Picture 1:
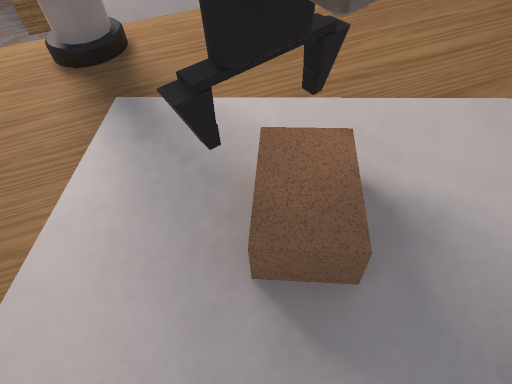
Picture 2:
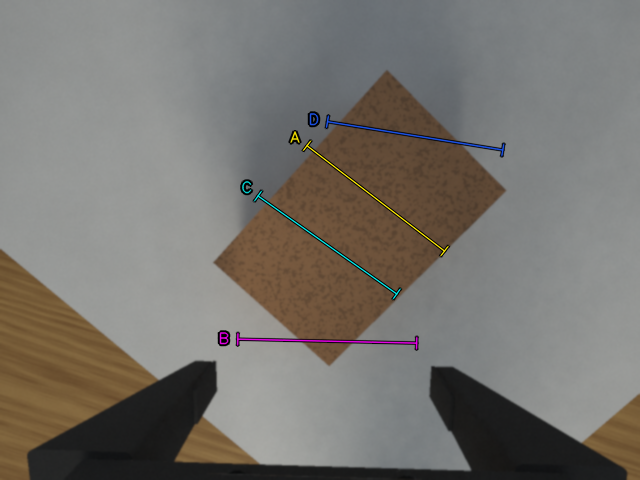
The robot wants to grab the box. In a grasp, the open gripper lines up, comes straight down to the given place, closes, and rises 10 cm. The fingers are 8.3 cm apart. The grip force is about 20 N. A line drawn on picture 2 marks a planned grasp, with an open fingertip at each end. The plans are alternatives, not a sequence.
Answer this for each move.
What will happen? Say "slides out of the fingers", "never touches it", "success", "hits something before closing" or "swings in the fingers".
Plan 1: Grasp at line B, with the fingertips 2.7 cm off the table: slides out of the fingers
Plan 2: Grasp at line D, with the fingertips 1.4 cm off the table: slides out of the fingers
